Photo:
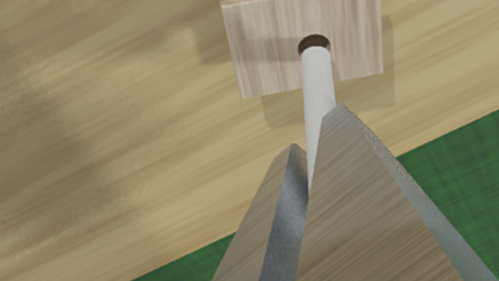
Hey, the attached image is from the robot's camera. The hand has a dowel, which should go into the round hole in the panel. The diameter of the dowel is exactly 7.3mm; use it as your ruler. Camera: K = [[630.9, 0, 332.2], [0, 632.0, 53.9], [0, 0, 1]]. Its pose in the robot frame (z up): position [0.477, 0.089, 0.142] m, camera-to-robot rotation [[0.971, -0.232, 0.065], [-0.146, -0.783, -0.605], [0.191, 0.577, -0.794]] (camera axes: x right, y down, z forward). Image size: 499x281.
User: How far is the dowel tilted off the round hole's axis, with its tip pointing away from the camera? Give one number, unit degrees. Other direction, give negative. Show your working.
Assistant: If it were straight, the dowel would be seen about 37° from end-on
It's seen about 42° from end-on
Its rear end leans 42 - 37 = 5° further from the camera, so its tip points nearer to the camera
=> -5
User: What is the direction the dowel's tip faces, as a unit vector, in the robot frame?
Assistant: [0.13, 0.09, -0.99]
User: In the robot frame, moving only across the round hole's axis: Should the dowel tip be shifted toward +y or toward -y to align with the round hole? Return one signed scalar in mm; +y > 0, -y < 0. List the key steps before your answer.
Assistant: Move to the right ≈ 0.1 mm, along [1.00, 0.07, 0.00]
Move further from the camera ≈ -0.6 mm, along [0.07, -1.00, 0.00]
y: 0.1 × 0.07 + -0.6 × -1.0 = 0.6 mm
=> +0.6
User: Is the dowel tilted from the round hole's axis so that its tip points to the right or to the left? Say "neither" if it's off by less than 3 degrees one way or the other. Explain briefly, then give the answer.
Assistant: Tip at x=315, y=55
20 mm back along its center line: x=320, y=114
If it were straight, that would be at x=330, y=107
The difference has a component of 12.1 px to the left
At about 4.46 px/mm, that's 12.1 / 4.46 = 2.7 mm
Its rear end leans asin(2.7 / 20) = 8° that way, so its tip points to the right
=> Right
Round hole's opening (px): x=314, y=48
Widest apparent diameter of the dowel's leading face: 23 px
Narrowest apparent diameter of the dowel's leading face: 17 px
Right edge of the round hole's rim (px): x=330, y=43
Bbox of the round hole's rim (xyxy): [297, 34, 330, 61]
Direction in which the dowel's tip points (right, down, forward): [-0.08, -0.67, 0.74]
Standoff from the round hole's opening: 2.3 mm
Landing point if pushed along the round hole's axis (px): x=314, y=50
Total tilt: 9 degrees
